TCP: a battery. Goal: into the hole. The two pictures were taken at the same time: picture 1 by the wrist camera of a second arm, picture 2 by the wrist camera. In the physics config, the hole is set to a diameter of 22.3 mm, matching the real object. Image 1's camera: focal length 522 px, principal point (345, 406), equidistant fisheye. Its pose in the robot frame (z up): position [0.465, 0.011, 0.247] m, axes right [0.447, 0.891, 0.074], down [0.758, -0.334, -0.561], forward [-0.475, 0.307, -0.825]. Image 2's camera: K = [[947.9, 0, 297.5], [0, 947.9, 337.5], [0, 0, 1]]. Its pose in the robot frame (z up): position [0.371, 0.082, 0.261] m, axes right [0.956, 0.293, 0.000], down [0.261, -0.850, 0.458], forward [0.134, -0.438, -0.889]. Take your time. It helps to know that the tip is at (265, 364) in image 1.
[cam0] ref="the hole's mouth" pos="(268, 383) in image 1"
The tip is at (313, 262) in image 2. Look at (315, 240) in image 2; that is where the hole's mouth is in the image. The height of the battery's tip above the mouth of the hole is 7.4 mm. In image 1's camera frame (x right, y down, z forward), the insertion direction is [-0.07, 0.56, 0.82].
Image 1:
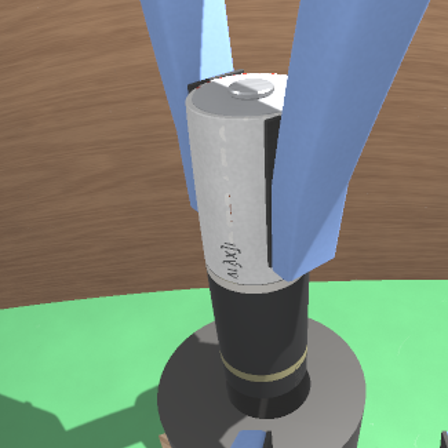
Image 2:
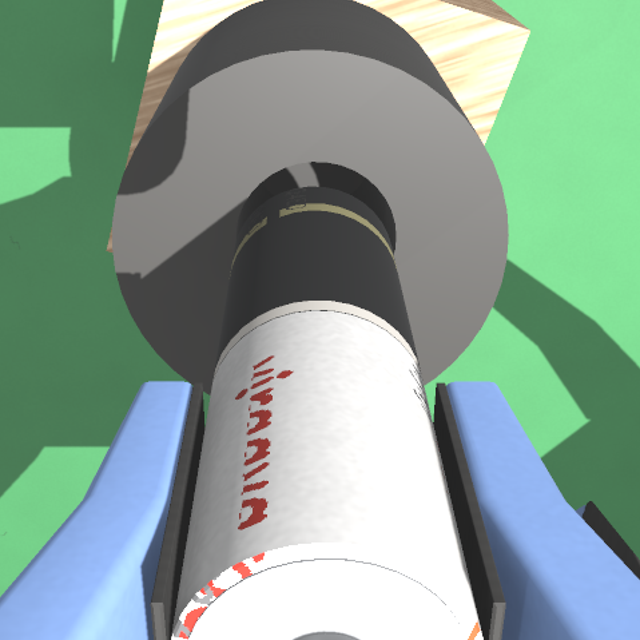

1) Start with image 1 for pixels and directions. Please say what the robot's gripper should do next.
It's lined up and straight, so guide it straight in.
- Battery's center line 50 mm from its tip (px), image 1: (254, 193)
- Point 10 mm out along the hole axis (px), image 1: (266, 359)
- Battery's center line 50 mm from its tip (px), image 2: (320, 490)
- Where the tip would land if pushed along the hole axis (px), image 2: (312, 241)
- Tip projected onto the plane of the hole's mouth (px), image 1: (266, 382)
